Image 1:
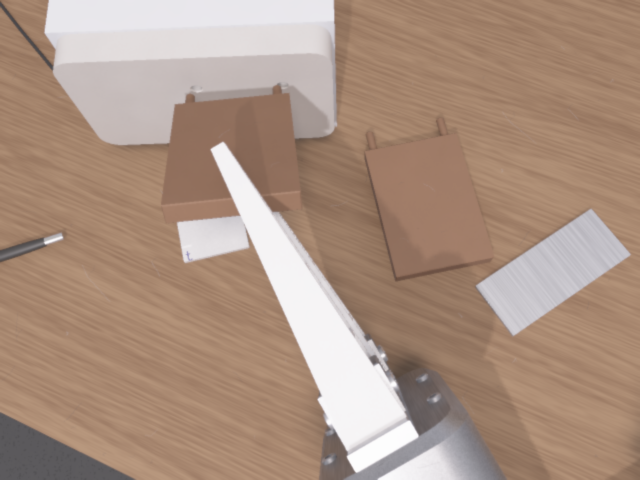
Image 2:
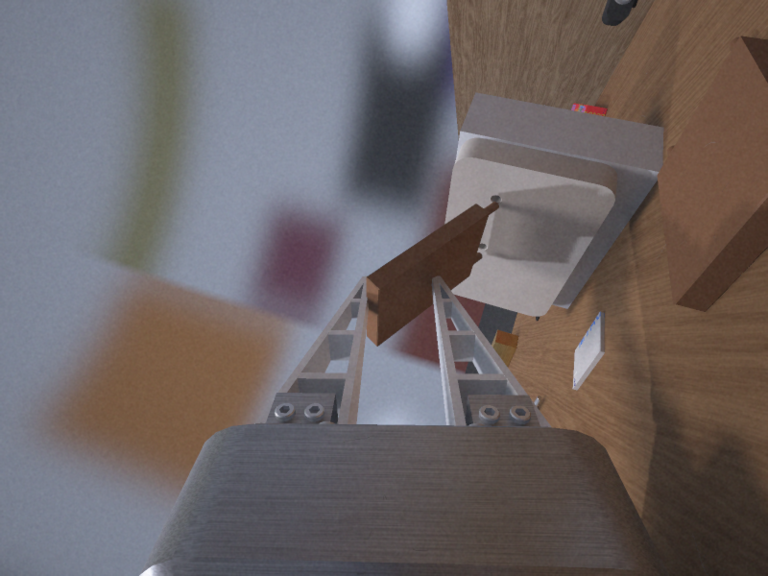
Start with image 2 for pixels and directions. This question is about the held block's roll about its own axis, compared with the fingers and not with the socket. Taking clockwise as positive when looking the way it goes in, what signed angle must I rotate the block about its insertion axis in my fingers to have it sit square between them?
-5°
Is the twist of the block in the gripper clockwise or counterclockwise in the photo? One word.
clockwise
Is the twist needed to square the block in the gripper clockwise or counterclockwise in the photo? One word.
counterclockwise
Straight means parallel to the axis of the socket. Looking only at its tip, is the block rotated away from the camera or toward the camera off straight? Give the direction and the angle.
Away from the camera, 5°
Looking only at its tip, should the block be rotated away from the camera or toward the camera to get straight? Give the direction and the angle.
Toward the camera, 5°
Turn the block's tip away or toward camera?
toward
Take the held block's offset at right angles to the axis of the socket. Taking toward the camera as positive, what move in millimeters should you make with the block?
2.5 mm
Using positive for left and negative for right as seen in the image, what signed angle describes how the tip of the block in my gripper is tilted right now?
-29°
